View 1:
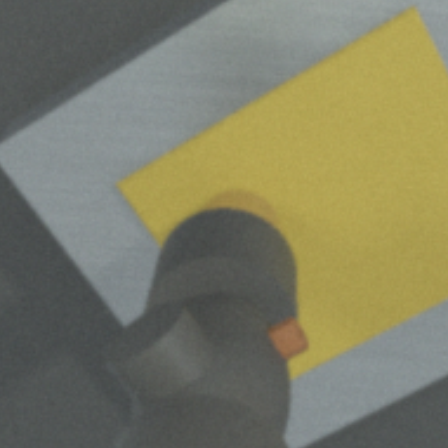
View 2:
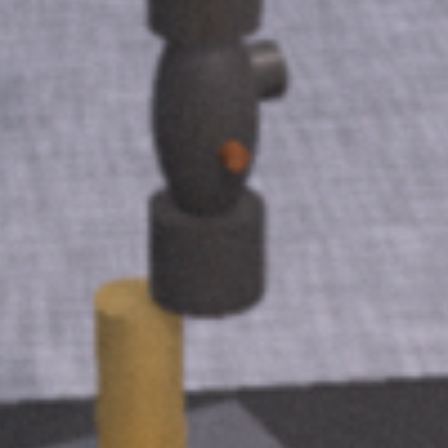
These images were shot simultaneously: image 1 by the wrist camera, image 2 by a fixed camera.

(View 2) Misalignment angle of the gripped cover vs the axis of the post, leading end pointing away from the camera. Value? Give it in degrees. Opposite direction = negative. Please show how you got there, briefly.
If it were straight, the gripped cover would be seen about 62° from end-on
It's seen about 62° from end-on
Its tail end leans 62 - 62 = 0°
Answer: 0

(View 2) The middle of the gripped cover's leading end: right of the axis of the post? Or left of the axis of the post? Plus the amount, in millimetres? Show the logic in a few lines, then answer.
Leading end at (207, 292), post at (138, 297)
Gap along the axis ≈ 2.2 mm
Pushed straight on, it lands at (207, 300)
Its miss has a component of 68.9 px right
Scale that way ≈ 4.28 px/mm
Offset = 68.9 / 4.28 = 16.1 mm
Answer: right, 16.1 mm

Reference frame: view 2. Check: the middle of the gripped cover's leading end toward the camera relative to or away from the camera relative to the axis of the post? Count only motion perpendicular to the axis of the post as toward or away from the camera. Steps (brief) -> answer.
View 2: leading end at (207, 292), post at (138, 297)
View 1: leading end at (227, 273), post at (227, 342)
Let g be the gap along the axis, d the offset away from view 2's camera, and s the offset to the right in view 2
s ≈ 16.1 mm
In view 2 it looks 0.8 mm out along the axis: 0.88 g + 0.47 d - 0.01 s = 0.8
In view 1 it looks -1.3 mm across the axis (right is positive): -0.98 d - 0.22 s = -1.3
Solving: g = 2.3 mm, d = -2.3 mm
Answer: toward
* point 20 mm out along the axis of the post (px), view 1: (221, 392)
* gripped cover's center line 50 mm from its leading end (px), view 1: (210, 408)
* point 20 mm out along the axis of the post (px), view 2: (136, 221)
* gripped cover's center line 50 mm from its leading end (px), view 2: (205, 95)
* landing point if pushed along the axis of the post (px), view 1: (227, 268)

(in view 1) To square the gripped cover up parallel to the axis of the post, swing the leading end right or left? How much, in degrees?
0°
